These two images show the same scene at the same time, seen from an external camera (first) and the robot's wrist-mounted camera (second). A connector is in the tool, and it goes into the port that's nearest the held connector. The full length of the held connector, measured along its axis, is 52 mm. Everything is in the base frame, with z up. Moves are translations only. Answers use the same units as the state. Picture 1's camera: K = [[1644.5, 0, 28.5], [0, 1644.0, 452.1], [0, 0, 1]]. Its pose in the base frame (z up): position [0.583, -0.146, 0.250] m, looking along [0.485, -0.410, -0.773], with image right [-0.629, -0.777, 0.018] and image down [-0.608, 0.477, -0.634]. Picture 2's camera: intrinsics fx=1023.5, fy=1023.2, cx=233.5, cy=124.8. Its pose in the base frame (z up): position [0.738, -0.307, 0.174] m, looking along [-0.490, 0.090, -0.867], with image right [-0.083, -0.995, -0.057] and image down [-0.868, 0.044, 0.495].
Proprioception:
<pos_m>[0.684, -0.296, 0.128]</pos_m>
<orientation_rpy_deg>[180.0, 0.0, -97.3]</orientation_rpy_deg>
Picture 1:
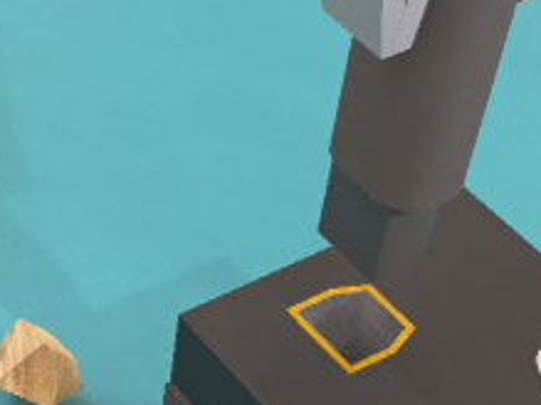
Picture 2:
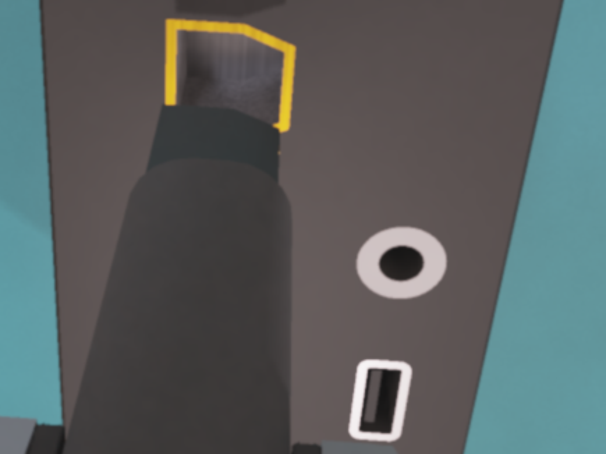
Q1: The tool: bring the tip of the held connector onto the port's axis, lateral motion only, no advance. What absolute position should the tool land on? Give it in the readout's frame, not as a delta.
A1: [0.684, -0.296, 0.128]
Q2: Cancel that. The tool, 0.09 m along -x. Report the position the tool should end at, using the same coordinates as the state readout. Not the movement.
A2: [0.594, -0.296, 0.128]
